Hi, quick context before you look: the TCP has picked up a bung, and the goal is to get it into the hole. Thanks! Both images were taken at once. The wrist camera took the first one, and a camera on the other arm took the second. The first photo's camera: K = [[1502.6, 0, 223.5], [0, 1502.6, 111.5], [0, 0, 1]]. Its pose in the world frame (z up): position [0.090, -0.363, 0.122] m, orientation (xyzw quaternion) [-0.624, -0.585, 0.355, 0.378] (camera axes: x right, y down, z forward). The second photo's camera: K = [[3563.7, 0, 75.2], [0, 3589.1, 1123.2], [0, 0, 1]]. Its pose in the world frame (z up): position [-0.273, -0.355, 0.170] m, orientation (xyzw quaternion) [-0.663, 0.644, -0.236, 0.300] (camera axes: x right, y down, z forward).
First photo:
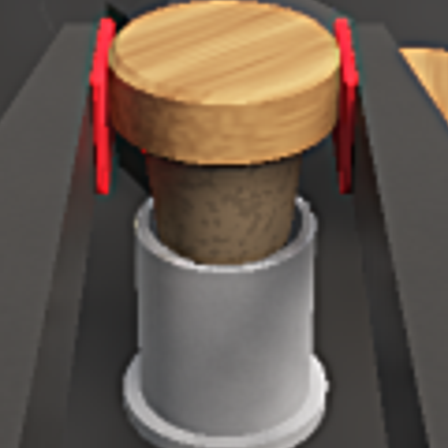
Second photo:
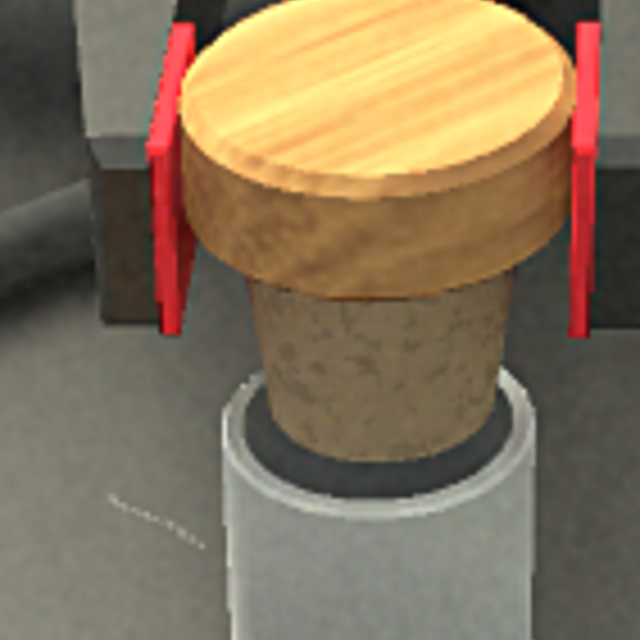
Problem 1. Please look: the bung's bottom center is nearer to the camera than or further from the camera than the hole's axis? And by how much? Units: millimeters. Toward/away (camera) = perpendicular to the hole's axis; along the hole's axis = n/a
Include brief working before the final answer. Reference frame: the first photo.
The first photo: bottom at [224, 229], hole at [225, 219]
The second photo: bottom at [382, 396], hole at [377, 420]
Let g be the gap along the axis, d the offset away from the first photo's camera, and s the offset to the right in the first photo
s ≈ -0.2 mm
In the first photo it looks -1.2 mm out along the axis: 0.85 g + 0.52 d = -1.2
In the second photo it looks 1.6 mm out along the axis: 0.83 g - 0.56 d + 0.04 s = 1.6
Solving: g = 0.2 mm, d = -2.6 mm
Answer: Nearer, 2.6 mm

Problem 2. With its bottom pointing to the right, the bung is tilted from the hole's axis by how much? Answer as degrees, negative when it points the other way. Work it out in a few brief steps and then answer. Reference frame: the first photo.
Bottom at [224, 229]
20 mm back along its center line: [224, 78]
If it were straight, that would be at [224, 78]
The difference has a component of 0.0 px to the left
At about 8.87 px/mm, that's 0.0 / 8.87 = 0.0 mm
Its top leans asin(0.0 / 20) = 0° that way
Answer: 0

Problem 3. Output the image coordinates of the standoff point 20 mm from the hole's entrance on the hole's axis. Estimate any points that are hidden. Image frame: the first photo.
[225, 69]

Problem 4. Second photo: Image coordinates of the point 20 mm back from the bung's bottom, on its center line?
[378, 138]

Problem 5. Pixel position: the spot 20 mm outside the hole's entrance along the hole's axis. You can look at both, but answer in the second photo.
[373, 161]

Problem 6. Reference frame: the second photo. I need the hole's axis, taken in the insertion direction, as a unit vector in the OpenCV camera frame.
[0.07, 0.70, 0.71]

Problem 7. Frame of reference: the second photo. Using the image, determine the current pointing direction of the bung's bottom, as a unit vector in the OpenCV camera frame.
[0.07, 0.70, 0.71]

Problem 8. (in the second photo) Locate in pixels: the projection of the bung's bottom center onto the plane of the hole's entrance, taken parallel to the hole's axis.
[382, 398]

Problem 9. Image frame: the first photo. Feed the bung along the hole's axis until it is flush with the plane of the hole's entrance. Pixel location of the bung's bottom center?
[224, 230]
